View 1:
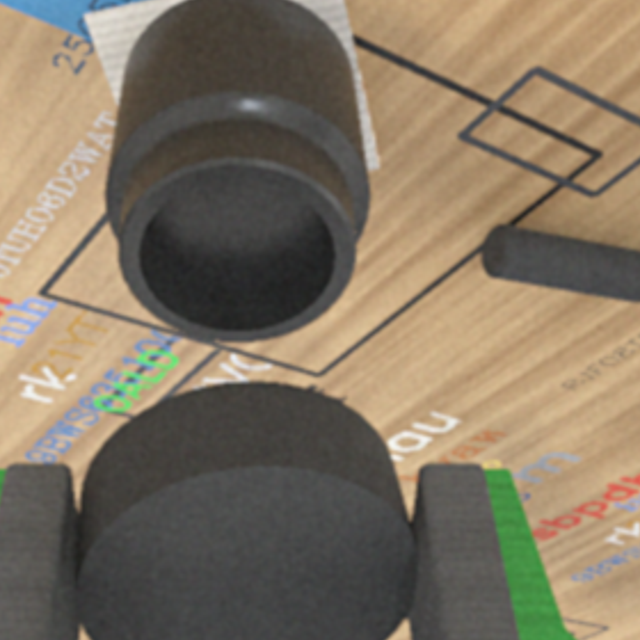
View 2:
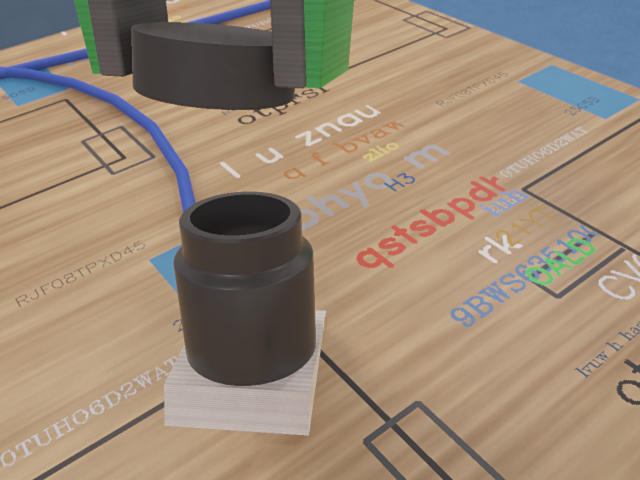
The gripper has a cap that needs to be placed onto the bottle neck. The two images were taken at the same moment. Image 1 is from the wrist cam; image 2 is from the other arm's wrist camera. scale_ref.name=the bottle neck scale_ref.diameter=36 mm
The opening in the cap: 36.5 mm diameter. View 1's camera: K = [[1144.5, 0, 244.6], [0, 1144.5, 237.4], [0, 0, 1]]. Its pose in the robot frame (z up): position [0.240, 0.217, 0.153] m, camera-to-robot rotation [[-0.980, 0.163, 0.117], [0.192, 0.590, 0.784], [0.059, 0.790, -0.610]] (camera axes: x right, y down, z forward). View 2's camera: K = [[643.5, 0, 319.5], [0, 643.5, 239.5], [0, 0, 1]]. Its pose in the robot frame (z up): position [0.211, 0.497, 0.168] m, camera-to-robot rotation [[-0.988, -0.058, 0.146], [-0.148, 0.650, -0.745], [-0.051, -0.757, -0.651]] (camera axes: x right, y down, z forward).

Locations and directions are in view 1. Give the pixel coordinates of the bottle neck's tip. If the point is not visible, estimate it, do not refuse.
(237, 259)
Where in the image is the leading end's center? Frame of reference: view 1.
(239, 501)
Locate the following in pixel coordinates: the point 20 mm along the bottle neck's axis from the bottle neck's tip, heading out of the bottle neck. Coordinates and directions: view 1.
(236, 353)
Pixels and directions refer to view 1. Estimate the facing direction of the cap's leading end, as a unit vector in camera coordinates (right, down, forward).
[-0.09, -0.55, 0.83]
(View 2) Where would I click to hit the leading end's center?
(215, 91)
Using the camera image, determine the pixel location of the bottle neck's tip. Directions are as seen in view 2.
(240, 213)
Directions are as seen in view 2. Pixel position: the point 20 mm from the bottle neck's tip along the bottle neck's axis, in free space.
(234, 148)
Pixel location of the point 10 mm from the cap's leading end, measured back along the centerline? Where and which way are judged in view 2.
(216, 51)
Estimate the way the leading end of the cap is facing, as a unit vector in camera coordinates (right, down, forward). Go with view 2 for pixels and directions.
[-0.10, 0.91, 0.40]
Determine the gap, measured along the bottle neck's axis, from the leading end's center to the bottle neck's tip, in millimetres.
38.2
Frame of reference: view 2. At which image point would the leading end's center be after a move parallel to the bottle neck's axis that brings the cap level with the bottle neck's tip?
(227, 225)
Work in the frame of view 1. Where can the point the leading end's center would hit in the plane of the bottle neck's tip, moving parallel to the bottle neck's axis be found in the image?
(240, 303)
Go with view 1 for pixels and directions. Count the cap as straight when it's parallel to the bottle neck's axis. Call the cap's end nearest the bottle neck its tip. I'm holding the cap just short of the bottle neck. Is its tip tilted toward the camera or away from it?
Away from the camera.
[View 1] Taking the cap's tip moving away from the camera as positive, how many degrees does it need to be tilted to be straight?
-5°
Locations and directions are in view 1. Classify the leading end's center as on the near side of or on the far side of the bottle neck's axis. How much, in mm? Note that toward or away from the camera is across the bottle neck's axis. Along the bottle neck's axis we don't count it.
8.7 mm to the far side
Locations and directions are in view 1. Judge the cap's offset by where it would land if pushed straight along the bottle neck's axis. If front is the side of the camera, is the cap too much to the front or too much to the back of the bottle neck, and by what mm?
Too much to the back, 8.7 mm.
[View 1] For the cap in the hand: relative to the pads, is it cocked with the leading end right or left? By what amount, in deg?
5 deg left
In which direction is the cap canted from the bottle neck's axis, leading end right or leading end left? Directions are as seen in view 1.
left
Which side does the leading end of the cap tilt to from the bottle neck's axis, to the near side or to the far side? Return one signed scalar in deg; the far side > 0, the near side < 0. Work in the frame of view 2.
-2
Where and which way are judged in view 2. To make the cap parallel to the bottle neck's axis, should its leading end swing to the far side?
yes
